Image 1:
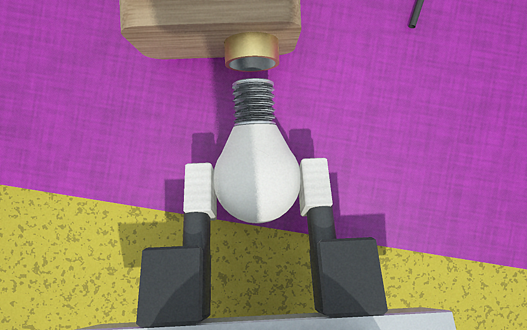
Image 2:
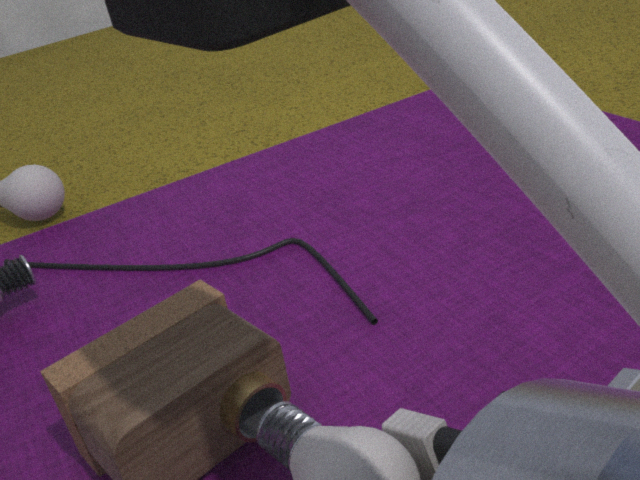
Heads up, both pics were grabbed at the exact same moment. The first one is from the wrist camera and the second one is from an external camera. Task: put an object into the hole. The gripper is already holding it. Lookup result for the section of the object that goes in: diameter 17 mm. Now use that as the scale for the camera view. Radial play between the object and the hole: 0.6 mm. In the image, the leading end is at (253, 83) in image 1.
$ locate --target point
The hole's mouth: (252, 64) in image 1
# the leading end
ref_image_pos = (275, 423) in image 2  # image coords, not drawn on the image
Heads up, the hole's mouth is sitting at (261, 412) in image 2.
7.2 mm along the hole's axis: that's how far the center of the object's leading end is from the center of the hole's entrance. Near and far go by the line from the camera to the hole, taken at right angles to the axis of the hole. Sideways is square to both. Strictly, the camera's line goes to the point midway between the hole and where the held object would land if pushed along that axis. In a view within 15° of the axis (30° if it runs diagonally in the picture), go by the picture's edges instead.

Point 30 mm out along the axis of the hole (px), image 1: (255, 141)
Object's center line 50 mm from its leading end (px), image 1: (258, 210)
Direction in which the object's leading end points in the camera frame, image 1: [-0.04, -1.00, -0.01]
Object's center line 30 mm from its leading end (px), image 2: (341, 474)
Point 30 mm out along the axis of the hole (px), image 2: (324, 461)
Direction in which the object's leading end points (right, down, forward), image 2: [-0.67, -0.31, 0.67]
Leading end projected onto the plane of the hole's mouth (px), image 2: (261, 413)
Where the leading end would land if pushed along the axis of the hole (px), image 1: (252, 64)
